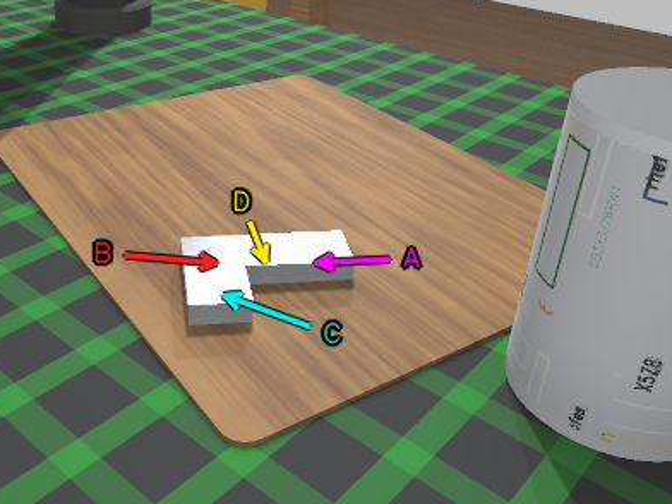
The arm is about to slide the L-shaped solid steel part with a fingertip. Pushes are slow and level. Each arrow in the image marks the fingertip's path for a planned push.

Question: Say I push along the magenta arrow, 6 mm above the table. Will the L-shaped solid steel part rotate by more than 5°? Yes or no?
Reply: No
